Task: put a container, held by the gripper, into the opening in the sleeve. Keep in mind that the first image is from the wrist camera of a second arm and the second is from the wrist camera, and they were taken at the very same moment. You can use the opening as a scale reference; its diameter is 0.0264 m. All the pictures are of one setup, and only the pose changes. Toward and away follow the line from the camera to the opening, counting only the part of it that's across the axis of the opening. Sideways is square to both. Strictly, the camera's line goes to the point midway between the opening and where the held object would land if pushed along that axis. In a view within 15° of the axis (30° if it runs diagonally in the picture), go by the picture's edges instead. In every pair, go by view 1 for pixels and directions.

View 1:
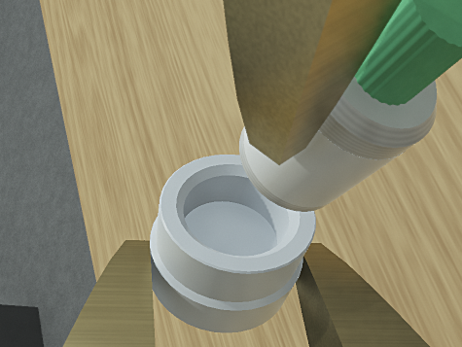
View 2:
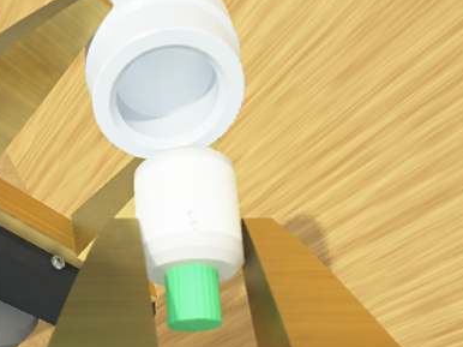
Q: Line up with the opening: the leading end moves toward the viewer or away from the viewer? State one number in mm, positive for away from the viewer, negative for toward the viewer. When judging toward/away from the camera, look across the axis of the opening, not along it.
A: 1

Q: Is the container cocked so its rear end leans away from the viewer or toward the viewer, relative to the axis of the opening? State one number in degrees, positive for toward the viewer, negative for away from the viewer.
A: 10
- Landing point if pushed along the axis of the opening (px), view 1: (264,219)

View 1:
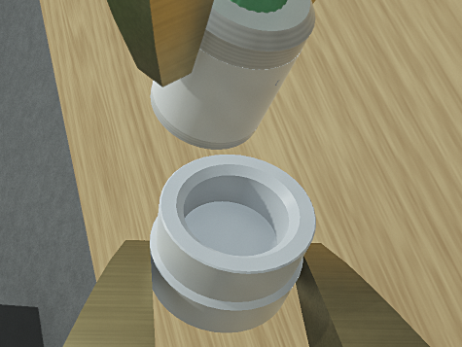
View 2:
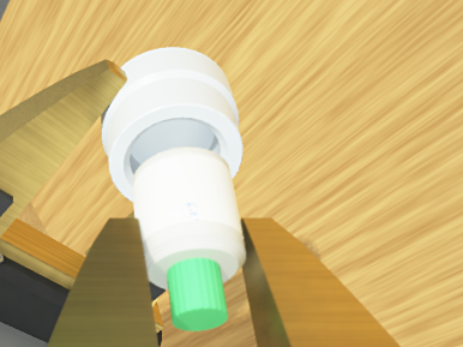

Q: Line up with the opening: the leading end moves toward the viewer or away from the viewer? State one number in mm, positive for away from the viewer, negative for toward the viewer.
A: -5

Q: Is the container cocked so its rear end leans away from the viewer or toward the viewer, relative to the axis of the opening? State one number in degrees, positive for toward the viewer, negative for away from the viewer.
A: 6
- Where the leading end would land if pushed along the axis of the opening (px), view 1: (190,182)
